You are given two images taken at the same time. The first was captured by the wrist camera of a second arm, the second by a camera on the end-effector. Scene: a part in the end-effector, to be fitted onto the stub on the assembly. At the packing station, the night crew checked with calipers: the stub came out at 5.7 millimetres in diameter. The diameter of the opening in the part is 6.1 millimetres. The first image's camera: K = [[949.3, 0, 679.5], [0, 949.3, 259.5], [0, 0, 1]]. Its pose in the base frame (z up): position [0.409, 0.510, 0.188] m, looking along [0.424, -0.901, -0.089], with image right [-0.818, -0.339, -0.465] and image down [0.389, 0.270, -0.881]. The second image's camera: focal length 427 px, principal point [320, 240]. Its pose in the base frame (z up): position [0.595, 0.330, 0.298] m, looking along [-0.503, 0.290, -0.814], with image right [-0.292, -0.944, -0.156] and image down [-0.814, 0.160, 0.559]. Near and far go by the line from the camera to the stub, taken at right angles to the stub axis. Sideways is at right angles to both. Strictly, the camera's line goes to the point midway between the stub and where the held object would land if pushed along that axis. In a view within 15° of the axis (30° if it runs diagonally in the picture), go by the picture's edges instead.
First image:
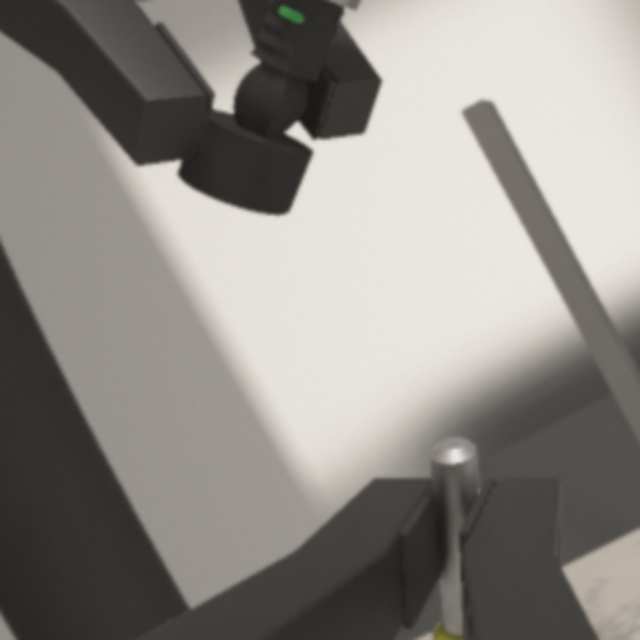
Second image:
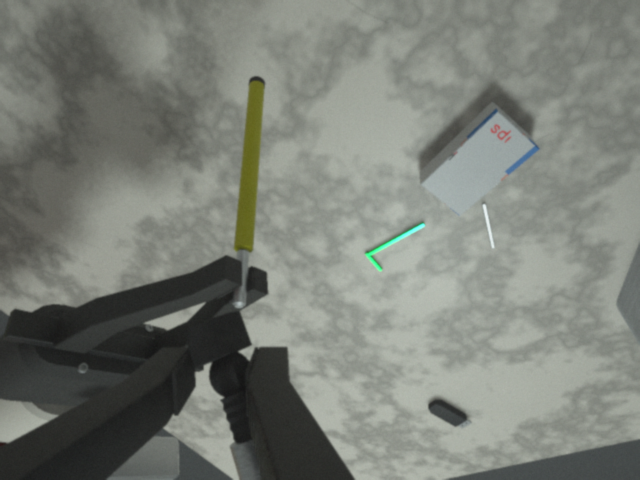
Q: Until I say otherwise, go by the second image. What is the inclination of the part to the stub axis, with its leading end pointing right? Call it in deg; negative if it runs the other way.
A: -24.4
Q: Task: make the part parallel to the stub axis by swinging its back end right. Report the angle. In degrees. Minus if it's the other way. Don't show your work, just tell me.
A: -24.4
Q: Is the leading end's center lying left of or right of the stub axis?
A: Left
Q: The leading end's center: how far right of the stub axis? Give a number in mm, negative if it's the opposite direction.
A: -8.5
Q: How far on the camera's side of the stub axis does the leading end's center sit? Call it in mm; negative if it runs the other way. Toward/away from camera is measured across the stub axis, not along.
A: 54.5
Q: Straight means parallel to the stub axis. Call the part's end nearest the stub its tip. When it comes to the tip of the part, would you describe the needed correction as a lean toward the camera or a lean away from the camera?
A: Away
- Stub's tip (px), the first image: [452, 443]
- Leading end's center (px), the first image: [234, 193]
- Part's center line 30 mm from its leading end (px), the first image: [306, 11]
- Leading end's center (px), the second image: [212, 321]
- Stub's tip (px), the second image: [238, 306]
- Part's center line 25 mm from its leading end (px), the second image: [241, 406]
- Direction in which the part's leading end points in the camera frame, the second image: [-0.38, -0.90, 0.20]
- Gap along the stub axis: 22.9 mm
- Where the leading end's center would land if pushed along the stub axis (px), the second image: [220, 250]
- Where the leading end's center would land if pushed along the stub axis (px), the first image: [253, 333]
